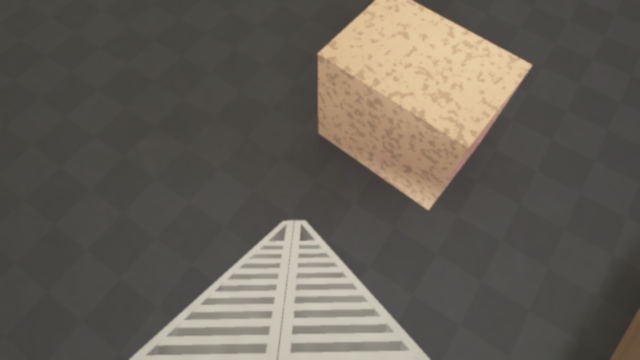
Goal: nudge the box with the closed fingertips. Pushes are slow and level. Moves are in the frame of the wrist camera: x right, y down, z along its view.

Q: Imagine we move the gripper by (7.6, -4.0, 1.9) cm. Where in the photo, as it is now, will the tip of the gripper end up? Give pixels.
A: (485, 126)

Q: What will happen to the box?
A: It slides, and turns counterclockwise by about 40° (seen from above).
